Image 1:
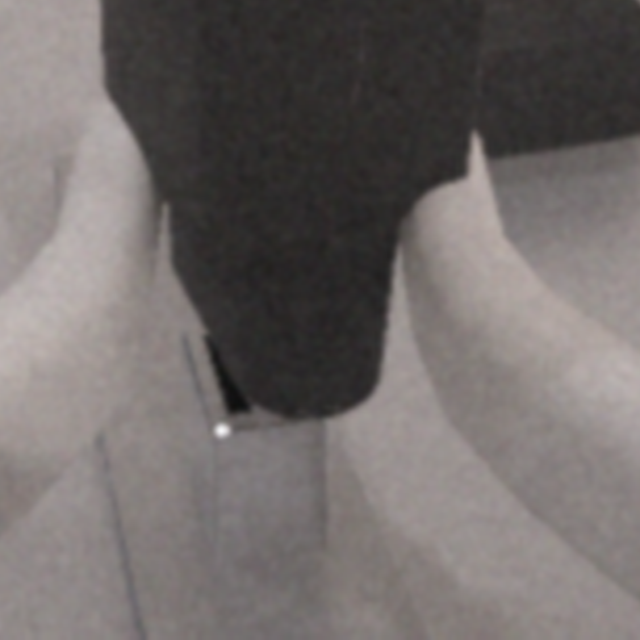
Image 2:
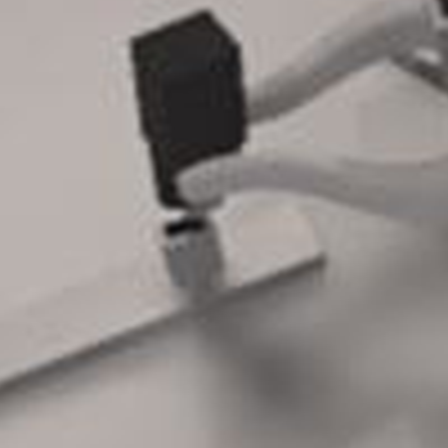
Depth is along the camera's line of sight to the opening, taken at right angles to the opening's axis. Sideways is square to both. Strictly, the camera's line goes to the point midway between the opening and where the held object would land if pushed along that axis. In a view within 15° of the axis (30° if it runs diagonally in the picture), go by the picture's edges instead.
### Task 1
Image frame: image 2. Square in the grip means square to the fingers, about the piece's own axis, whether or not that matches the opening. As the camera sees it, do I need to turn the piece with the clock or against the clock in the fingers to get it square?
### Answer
with
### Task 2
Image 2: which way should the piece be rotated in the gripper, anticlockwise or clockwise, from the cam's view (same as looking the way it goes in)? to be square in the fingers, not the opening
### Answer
clockwise
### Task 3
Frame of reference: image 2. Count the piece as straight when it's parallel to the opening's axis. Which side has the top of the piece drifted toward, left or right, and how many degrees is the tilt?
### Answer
Right, 7°
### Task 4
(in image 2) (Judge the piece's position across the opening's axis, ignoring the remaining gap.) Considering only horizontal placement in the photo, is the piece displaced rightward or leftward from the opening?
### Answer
It's displaced rightward.
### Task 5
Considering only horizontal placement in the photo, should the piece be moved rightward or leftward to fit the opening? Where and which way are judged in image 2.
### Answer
It should be moved leftward.
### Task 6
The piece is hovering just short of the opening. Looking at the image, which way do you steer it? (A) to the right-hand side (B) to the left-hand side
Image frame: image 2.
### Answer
B
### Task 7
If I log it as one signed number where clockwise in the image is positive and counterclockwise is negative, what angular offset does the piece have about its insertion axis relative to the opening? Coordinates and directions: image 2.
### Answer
-10°
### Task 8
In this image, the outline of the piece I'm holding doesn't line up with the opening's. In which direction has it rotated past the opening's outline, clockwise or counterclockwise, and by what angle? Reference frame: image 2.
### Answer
Counterclockwise, 10°.
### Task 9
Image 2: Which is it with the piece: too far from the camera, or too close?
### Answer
Too far from the camera, 0.8 mm.
